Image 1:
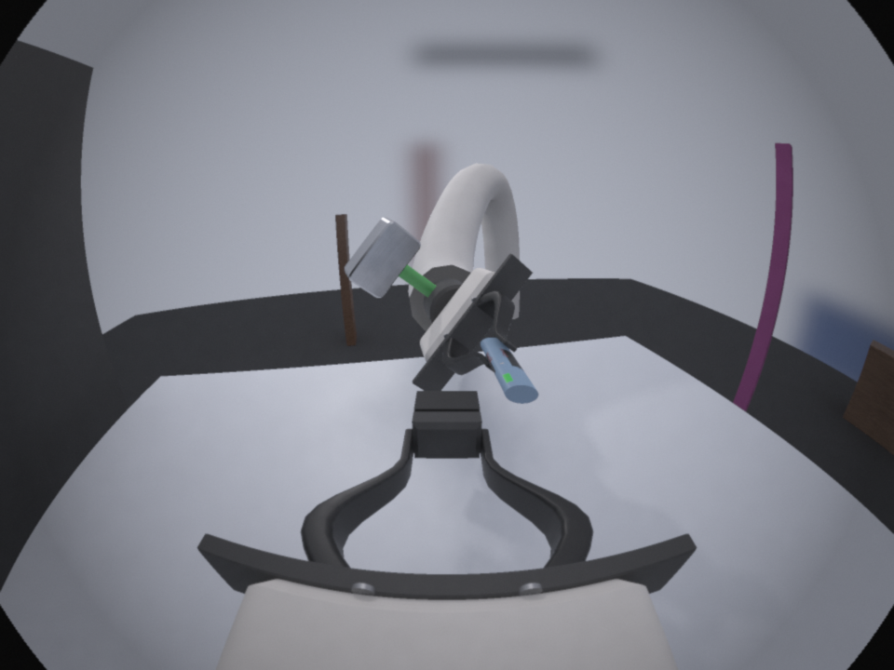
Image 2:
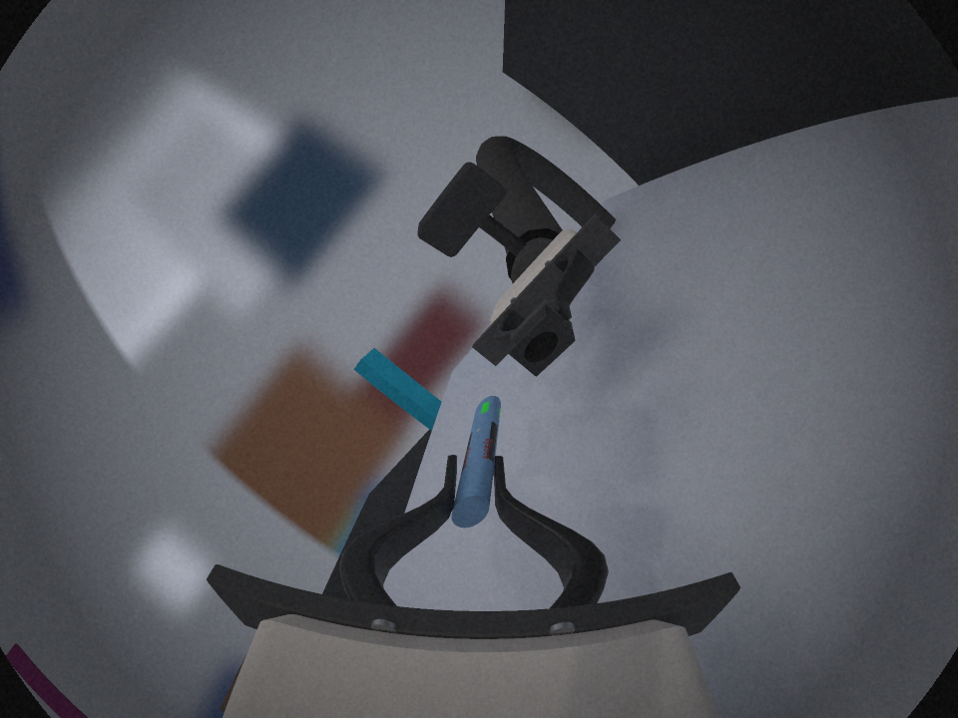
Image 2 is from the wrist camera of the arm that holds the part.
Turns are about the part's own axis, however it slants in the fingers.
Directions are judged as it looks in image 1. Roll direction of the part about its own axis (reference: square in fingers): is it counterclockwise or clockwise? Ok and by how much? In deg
Counterclockwise, 26 deg

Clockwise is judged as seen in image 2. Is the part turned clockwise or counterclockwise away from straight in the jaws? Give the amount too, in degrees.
Clockwise, 26 deg
